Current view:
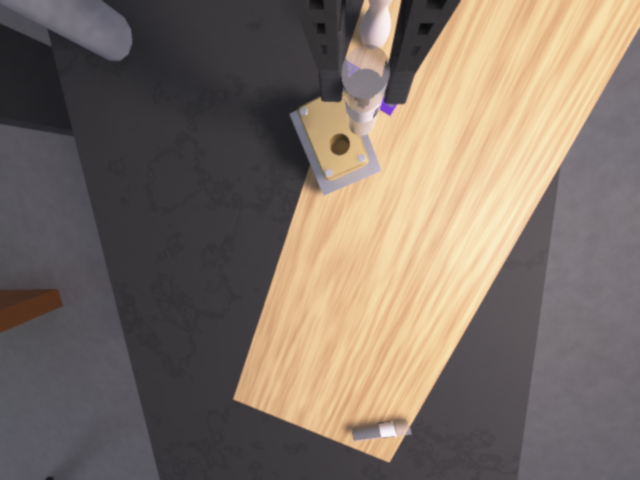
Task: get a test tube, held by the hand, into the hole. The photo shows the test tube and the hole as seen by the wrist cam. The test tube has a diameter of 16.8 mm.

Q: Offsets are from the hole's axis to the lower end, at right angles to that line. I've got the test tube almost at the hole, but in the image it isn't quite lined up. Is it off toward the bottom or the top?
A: top
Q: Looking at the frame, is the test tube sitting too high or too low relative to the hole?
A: Too high
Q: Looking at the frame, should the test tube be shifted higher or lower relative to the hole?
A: Lower
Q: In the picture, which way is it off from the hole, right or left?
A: right
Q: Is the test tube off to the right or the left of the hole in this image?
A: The right
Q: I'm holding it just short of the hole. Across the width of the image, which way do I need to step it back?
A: To the left.
